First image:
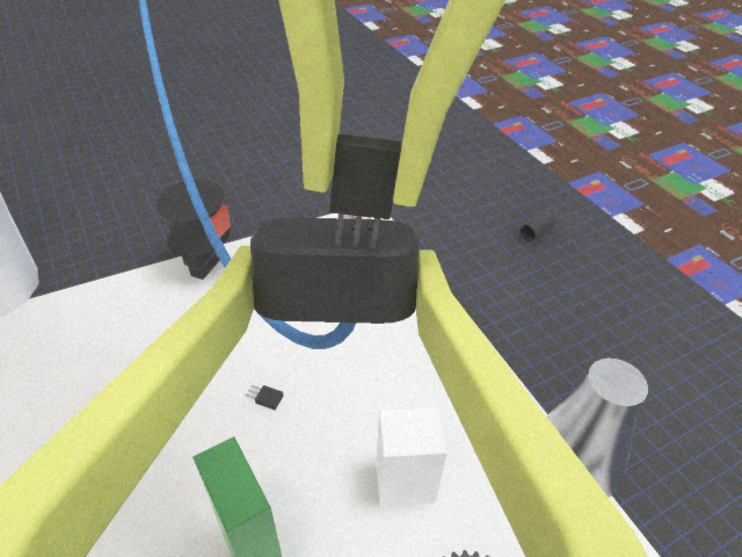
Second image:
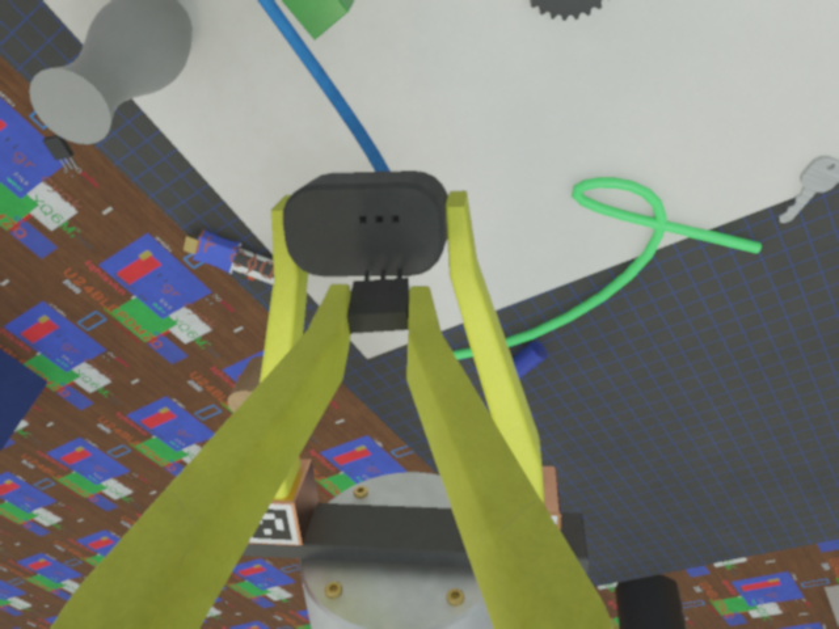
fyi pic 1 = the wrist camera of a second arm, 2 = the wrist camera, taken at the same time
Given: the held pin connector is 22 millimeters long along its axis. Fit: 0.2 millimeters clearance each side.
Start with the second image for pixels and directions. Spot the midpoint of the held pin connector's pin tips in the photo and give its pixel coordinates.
(383, 271)
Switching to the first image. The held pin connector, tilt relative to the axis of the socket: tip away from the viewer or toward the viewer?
away
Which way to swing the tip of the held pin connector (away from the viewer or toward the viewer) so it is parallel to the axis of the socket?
toward
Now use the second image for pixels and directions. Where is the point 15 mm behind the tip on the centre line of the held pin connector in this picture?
(379, 305)
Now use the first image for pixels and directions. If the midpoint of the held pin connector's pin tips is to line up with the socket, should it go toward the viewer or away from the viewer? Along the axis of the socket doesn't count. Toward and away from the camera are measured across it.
away
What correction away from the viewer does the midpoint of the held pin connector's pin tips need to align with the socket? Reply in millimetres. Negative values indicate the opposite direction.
11.4
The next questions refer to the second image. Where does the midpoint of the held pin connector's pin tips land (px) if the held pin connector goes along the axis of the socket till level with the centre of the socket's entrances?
(384, 270)
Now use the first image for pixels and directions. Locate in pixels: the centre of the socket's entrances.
(355, 228)
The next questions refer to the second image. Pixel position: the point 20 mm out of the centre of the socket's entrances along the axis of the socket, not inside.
(359, 244)
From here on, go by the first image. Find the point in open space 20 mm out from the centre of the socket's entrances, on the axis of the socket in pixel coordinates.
(356, 135)
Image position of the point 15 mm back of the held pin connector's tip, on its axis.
(364, 175)
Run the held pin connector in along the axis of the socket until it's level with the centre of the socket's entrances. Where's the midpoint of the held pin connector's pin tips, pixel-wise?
(355, 248)
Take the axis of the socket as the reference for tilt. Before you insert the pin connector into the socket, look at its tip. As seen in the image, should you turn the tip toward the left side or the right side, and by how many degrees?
The right side, 6 degrees
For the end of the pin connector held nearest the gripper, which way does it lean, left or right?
right
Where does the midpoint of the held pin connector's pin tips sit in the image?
(355, 245)
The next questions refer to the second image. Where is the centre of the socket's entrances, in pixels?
(379, 219)
